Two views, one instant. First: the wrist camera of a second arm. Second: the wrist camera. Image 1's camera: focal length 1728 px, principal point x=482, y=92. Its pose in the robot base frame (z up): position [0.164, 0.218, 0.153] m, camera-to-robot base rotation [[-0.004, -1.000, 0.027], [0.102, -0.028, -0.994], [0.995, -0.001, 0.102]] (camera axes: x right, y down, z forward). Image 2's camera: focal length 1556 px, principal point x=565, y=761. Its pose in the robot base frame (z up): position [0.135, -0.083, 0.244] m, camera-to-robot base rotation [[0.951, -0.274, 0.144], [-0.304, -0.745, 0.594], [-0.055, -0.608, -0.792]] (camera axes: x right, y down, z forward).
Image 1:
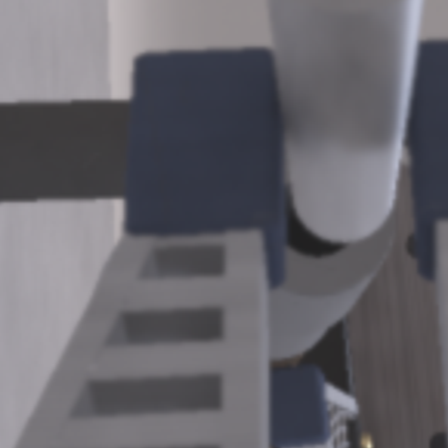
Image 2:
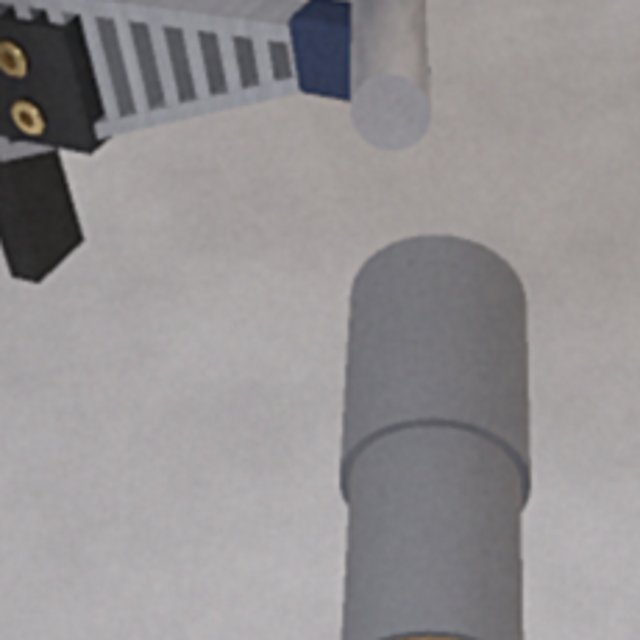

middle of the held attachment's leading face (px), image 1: x=316, y=214
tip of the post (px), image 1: x=343, y=191
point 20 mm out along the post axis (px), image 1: x=343, y=233
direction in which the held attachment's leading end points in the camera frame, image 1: [0.21, -0.31, -0.93]
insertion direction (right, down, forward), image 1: [0.08, -0.25, -0.96]
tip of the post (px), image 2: x=390, y=113
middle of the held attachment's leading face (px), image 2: x=438, y=303
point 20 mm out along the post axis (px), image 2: x=393, y=218
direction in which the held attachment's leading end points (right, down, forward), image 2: [-0.03, -0.86, 0.52]
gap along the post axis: 31 mm
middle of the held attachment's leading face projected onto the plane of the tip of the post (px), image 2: x=430, y=133
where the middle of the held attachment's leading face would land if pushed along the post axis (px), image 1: x=311, y=147

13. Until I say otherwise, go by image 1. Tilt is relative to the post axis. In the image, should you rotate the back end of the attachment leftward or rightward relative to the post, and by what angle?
Rightward, 7°

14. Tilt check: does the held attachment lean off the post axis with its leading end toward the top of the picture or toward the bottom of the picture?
up

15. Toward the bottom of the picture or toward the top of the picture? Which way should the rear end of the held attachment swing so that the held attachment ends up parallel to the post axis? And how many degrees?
4° up

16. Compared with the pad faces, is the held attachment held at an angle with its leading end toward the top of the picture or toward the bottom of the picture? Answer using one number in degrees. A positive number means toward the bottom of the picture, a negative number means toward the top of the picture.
-3

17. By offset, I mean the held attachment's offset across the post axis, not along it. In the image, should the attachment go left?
No

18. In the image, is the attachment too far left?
Yes

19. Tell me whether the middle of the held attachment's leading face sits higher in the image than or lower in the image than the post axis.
higher

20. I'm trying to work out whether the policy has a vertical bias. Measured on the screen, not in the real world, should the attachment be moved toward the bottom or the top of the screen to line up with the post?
Bottom

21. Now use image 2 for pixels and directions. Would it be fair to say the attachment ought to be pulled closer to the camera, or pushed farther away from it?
pulled

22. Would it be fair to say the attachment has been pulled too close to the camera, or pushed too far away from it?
pushed
